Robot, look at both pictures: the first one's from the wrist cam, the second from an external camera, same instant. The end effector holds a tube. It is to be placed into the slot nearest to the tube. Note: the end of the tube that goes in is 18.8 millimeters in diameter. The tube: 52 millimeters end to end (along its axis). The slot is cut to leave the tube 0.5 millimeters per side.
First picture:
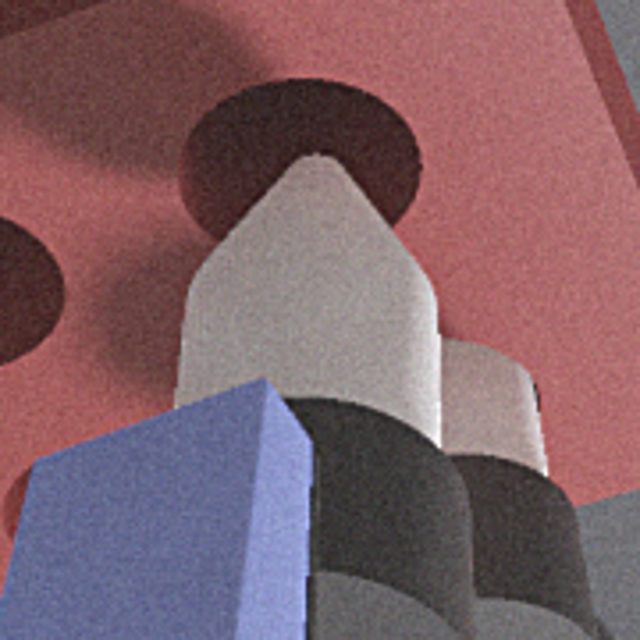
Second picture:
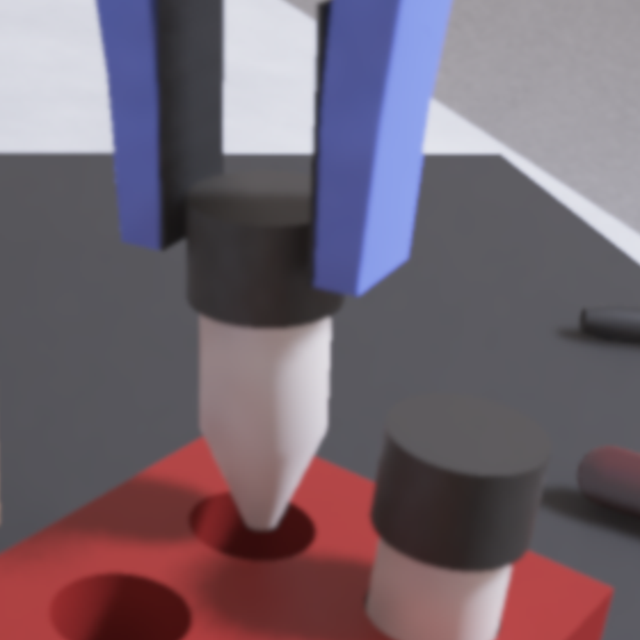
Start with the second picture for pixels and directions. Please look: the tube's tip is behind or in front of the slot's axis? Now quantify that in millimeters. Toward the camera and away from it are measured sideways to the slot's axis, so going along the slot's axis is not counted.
1 mm behind
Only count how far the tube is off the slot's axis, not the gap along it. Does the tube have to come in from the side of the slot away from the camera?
Yes
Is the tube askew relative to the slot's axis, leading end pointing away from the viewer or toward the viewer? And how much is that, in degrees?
0°
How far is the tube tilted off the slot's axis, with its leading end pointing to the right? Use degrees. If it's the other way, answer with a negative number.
6
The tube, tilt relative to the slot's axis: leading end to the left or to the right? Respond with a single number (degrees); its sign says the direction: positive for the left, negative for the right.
-6
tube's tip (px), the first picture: [316, 178]
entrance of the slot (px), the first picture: [300, 173]
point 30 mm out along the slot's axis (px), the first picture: [319, 454]
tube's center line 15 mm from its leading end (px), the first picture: [312, 300]
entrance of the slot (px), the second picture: [252, 524]
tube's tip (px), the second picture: [260, 521]
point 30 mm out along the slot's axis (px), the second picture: [276, 349]
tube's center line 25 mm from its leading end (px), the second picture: [263, 374]
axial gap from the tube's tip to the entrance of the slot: 0 mm
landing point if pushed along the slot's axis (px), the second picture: [260, 523]
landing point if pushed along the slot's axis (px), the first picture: [316, 175]
